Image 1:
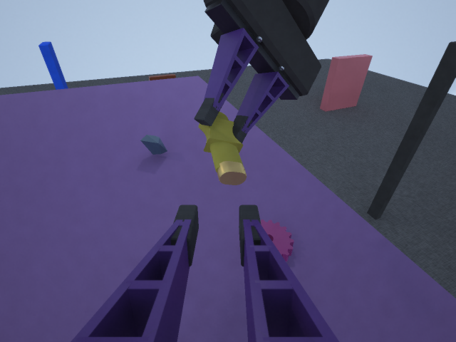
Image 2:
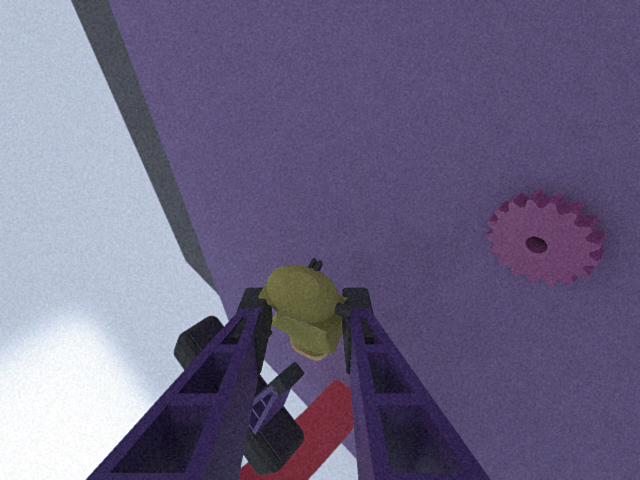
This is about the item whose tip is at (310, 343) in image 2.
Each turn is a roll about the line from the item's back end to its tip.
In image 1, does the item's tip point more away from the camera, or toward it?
Toward

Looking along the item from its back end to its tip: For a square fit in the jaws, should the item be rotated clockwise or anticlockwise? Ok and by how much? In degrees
Anticlockwise, 26 degrees

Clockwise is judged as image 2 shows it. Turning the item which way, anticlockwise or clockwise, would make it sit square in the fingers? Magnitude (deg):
Anticlockwise, 26 degrees

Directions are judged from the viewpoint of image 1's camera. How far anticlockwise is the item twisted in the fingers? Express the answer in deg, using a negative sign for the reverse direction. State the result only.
26
